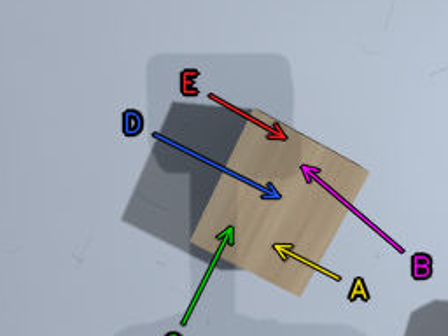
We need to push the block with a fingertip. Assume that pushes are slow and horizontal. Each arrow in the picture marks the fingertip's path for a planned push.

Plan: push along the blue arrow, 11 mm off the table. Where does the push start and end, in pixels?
From (154, 134) to (278, 196)

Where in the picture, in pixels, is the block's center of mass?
(278, 200)

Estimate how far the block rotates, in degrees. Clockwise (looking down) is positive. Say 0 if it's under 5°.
0
